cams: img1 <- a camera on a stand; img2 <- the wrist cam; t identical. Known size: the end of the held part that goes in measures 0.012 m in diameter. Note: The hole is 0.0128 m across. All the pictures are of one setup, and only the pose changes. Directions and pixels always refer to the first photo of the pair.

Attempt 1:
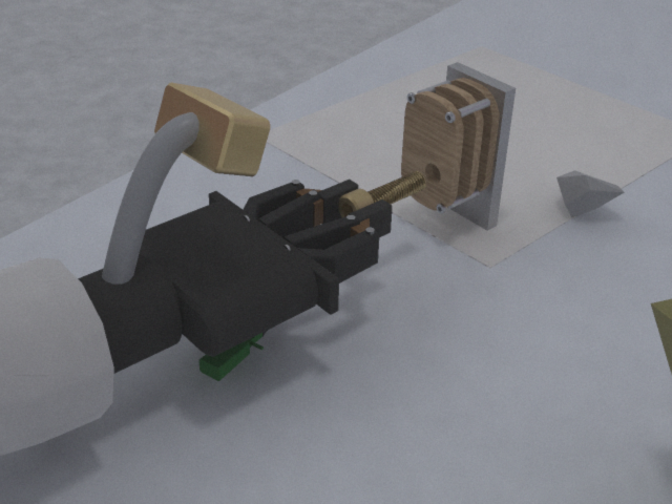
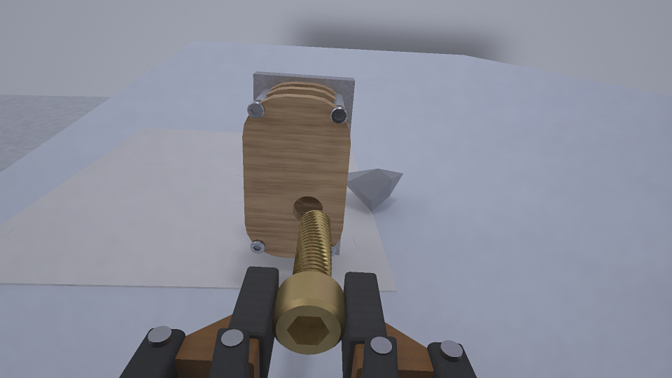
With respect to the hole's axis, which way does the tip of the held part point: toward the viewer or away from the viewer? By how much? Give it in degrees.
0 degrees
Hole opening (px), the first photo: (432, 173)
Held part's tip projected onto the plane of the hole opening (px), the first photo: (437, 172)

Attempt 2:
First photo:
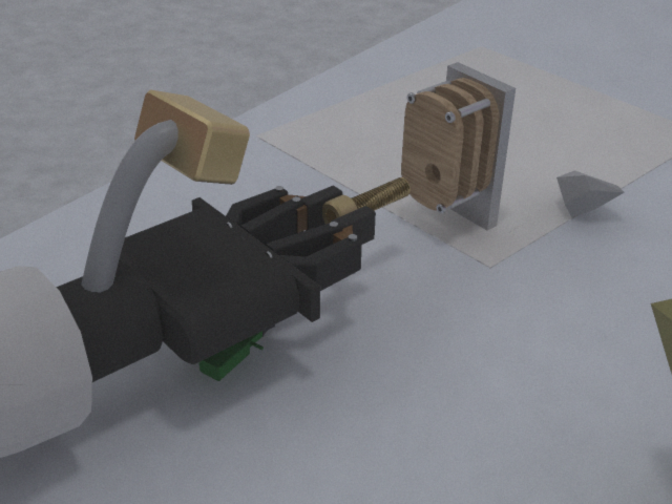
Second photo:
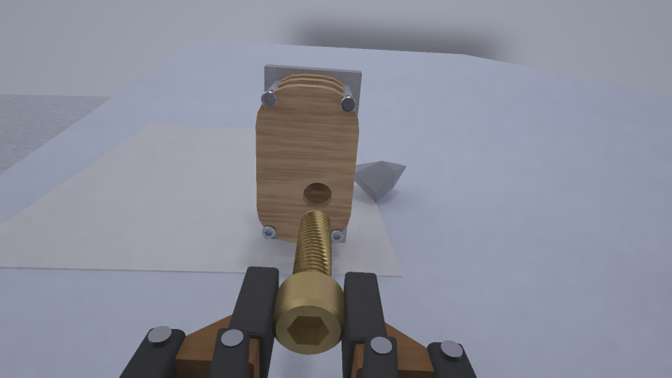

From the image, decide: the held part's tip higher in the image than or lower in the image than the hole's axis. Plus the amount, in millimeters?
0.0 mm

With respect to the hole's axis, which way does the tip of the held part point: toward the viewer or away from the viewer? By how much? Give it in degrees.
0 degrees
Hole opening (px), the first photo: (432, 173)
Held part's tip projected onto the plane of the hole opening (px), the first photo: (432, 173)

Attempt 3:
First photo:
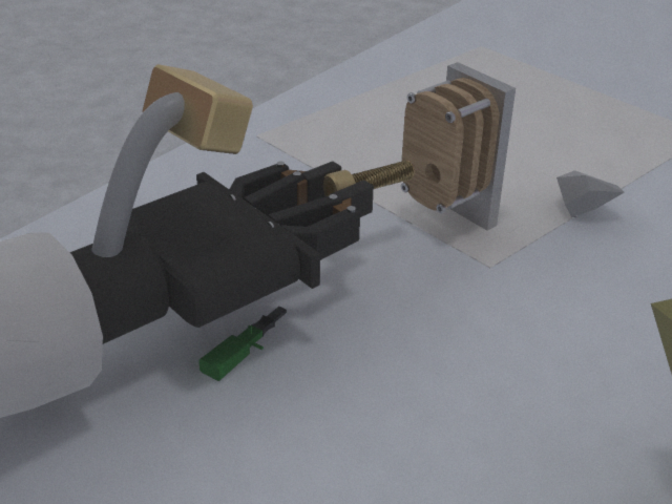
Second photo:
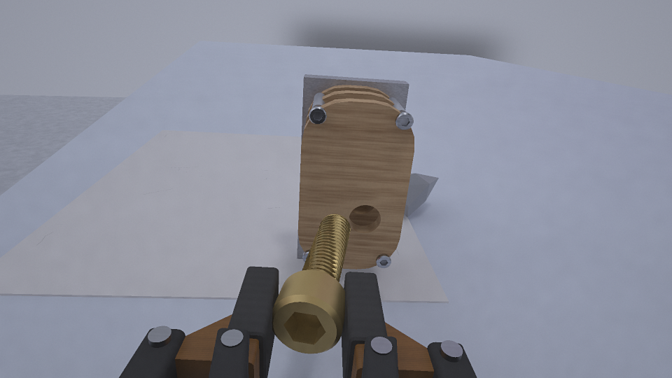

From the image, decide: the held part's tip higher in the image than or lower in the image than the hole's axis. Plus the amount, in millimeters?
7.8 mm higher

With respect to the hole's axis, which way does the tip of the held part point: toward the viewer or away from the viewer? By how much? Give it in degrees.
6 degrees toward
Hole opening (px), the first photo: (432, 173)
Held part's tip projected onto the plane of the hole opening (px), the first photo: (418, 165)

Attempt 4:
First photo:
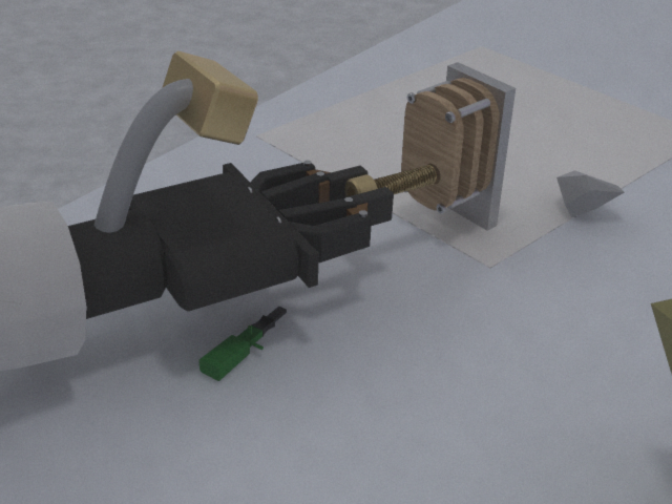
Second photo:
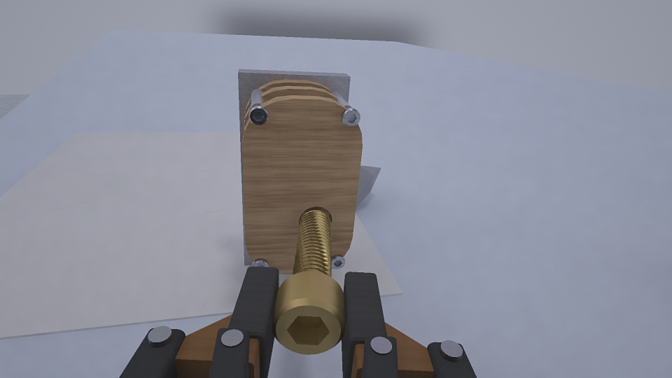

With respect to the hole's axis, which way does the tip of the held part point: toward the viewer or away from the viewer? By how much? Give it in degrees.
7 degrees toward
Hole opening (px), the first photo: (432, 173)
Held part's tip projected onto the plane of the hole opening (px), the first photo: (432, 173)

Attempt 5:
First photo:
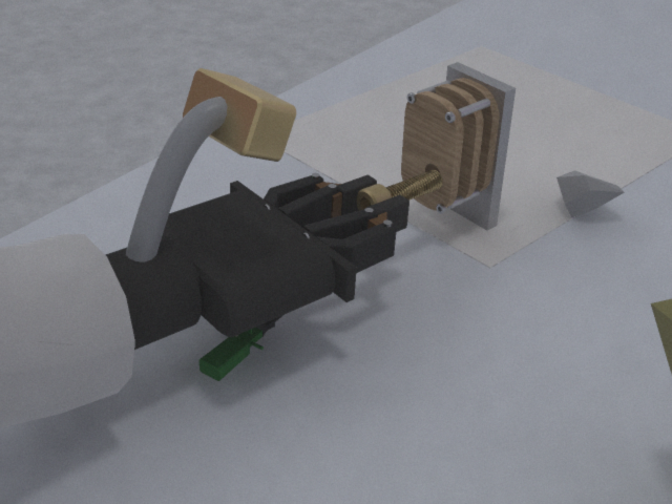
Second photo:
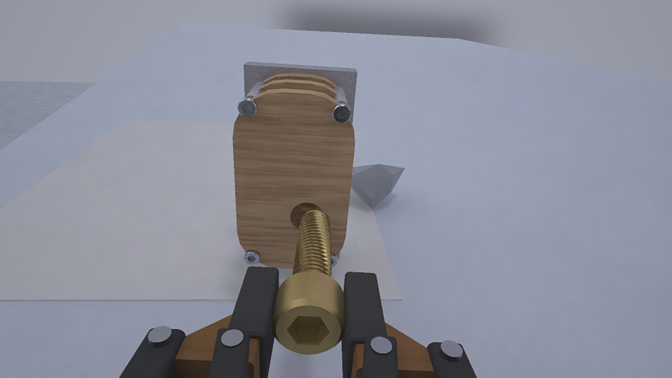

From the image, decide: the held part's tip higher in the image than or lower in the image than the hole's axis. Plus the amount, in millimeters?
3.8 mm lower
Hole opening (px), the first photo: (432, 173)
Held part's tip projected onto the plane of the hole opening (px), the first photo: (436, 179)

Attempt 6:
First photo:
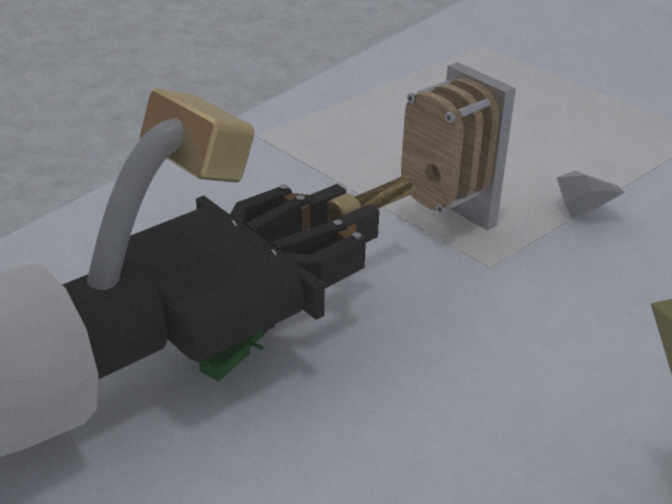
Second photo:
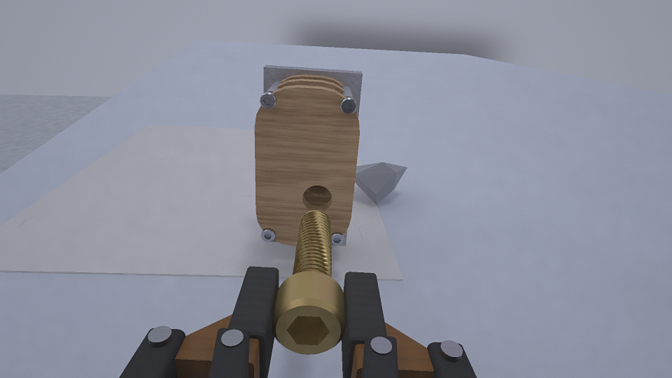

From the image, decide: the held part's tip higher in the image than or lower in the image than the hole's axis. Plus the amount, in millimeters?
0.0 mm

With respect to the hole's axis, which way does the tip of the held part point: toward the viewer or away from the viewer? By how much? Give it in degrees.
0 degrees
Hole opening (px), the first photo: (432, 173)
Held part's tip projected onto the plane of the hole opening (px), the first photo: (432, 173)
